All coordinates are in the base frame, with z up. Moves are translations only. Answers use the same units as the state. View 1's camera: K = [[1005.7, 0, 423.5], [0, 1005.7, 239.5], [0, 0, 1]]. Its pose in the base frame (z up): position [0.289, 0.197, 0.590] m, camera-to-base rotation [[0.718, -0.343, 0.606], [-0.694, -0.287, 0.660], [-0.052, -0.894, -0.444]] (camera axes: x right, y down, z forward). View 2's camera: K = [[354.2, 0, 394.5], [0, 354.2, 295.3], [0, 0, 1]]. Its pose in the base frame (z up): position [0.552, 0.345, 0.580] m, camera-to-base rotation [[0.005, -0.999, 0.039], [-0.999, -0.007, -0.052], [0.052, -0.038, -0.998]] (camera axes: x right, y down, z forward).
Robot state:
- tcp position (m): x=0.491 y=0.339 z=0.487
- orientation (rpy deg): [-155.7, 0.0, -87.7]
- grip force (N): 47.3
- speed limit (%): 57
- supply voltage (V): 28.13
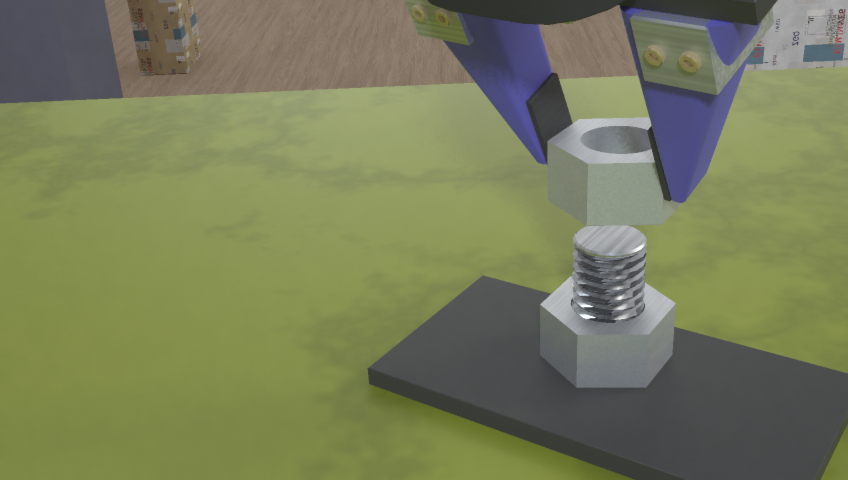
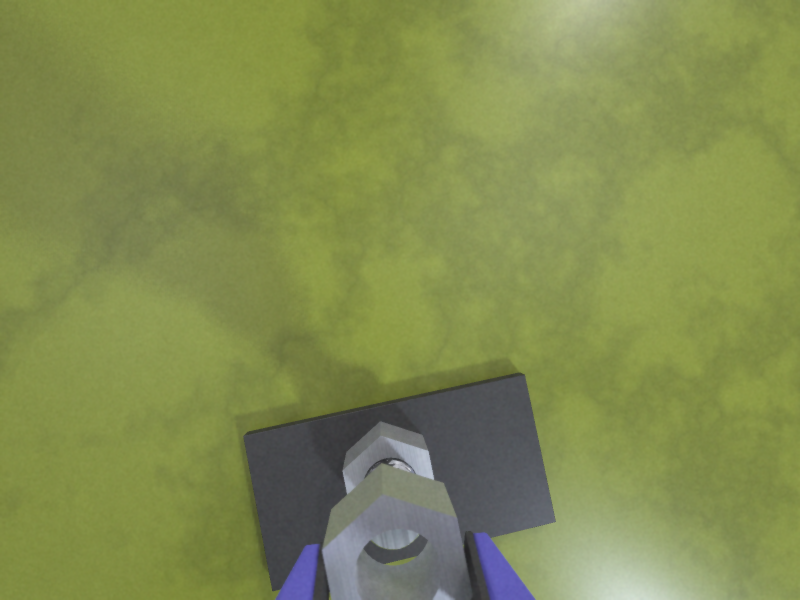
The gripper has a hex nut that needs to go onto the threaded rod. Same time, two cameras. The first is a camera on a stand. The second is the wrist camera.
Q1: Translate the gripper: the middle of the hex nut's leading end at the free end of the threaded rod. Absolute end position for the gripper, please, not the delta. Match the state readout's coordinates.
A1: x=0.488 y=0.339 z=0.477

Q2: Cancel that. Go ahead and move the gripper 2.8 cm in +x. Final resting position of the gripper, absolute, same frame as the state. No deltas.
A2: x=0.519 y=0.339 z=0.487
